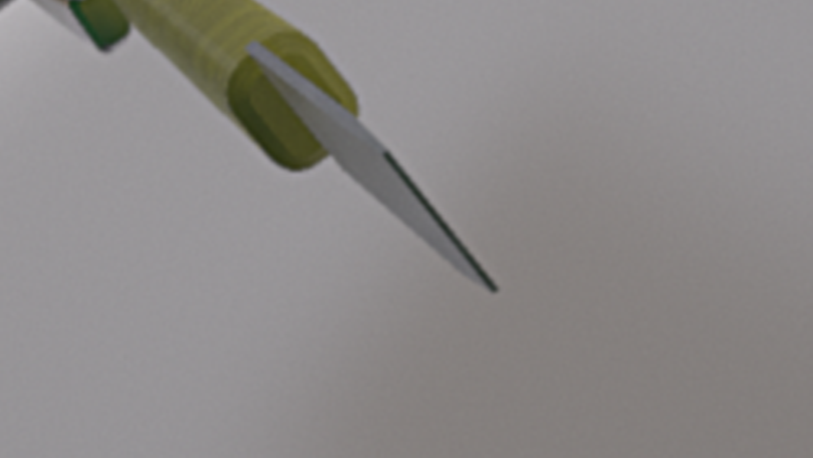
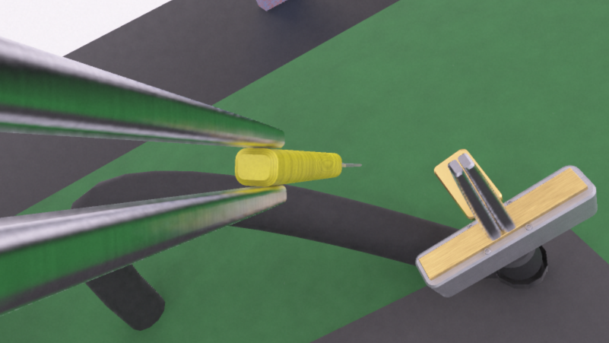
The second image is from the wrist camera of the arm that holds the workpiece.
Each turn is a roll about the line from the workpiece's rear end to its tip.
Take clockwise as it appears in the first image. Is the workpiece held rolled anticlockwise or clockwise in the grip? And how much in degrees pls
3.9 degrees anticlockwise

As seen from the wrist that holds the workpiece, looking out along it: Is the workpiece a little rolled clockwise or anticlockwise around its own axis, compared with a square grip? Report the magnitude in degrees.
3.9 degrees clockwise

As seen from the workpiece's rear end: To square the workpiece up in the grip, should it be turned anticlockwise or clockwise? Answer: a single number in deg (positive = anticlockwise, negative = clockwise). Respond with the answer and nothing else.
3.9
